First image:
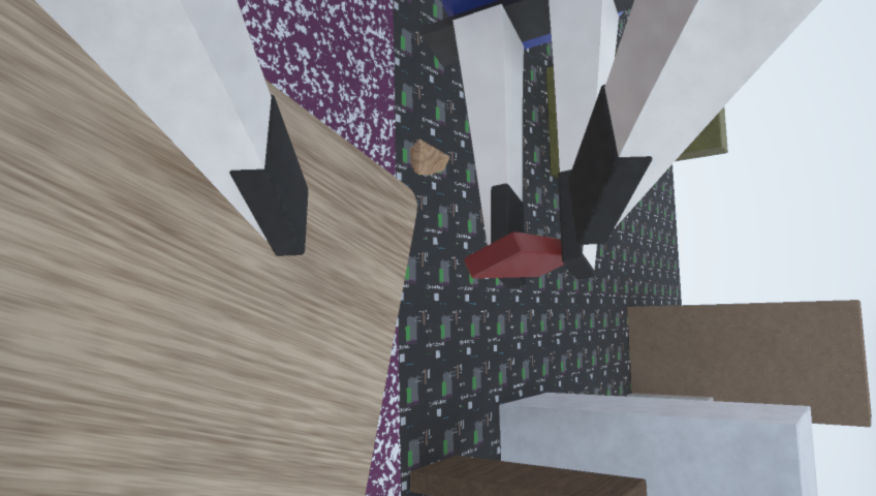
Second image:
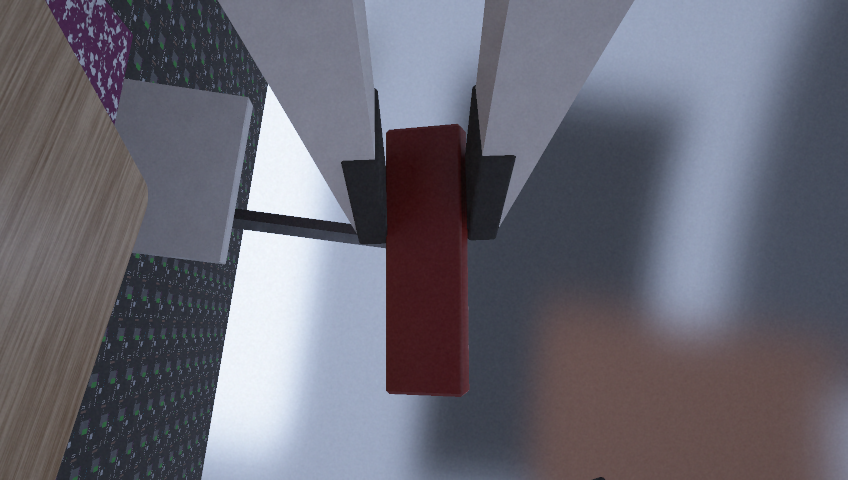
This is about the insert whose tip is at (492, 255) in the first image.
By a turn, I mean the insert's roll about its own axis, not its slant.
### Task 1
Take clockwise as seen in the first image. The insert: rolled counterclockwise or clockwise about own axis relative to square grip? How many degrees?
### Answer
Counterclockwise, 18°

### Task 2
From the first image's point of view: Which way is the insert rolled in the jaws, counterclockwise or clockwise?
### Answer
Counterclockwise

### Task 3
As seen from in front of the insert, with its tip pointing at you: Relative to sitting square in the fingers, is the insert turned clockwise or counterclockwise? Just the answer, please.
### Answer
Counterclockwise
